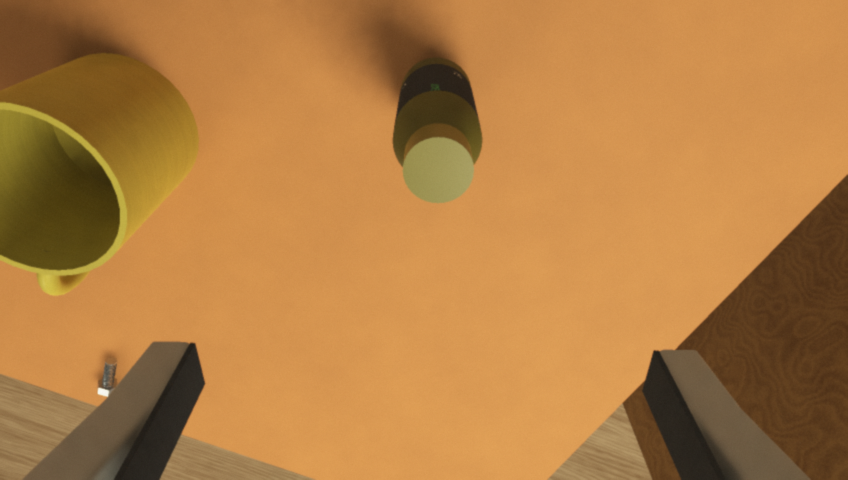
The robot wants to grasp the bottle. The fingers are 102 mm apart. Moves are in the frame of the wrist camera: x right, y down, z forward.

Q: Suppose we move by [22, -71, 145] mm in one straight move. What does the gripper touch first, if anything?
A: Nothing
